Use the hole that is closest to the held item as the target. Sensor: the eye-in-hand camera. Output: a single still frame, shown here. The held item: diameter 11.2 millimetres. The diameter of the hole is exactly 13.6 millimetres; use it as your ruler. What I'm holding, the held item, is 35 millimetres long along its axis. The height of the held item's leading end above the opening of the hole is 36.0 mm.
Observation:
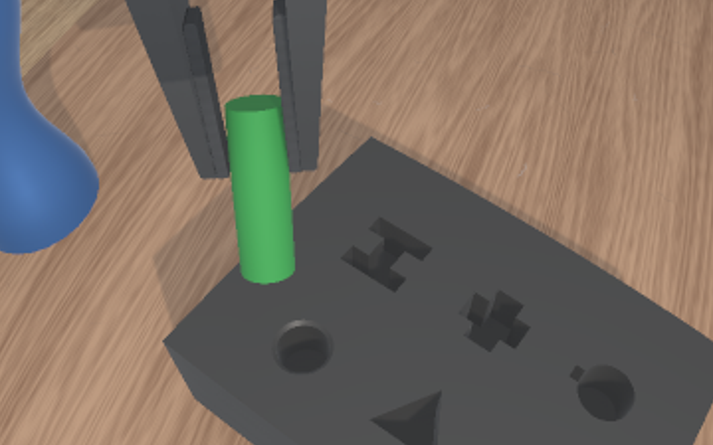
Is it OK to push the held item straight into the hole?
No. Tilt the held item's rear end 5° left and 25° towards the camera, pivoting on its leading end. Shift the held item 4.4 mm right. Then push it straight in.
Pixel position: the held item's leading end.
(268, 269)
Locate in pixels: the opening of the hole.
(302, 346)
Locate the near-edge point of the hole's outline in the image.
(307, 370)
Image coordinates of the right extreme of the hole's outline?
(328, 341)
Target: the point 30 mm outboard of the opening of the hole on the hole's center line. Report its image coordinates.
(292, 282)
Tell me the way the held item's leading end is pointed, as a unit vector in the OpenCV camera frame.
[-0.02, 0.78, 0.63]
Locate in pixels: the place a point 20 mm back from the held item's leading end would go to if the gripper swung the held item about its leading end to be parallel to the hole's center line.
(255, 207)
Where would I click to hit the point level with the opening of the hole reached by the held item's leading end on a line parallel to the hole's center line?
(285, 348)
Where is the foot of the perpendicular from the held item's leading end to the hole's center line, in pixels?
(289, 266)
